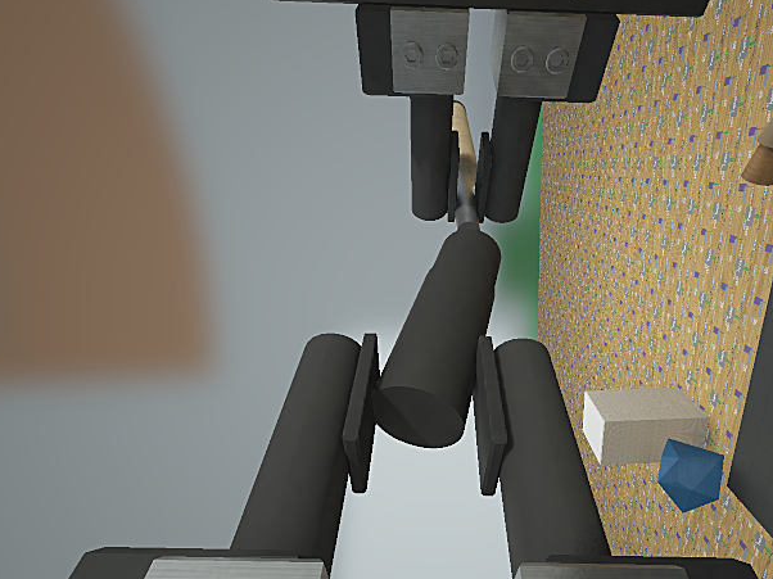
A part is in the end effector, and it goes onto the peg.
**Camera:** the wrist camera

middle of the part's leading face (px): (471, 255)
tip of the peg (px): (468, 232)
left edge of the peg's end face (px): (456, 234)
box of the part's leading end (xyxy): [441, 228, 501, 280]
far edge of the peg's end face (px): (469, 243)
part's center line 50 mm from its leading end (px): (421, 401)
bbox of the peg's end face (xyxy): [456, 221, 480, 243]
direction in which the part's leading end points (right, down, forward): [0.24, -0.64, 0.73]
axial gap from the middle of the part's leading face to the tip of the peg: 13 mm
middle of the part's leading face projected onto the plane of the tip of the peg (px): (468, 233)
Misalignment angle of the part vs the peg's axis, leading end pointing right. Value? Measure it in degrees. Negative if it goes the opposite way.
14.1
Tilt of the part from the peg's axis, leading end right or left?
right
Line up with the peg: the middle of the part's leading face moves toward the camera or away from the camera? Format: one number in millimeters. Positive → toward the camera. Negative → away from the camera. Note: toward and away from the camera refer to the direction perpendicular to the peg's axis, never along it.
0
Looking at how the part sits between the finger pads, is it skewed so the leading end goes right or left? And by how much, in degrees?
right, 13.8°
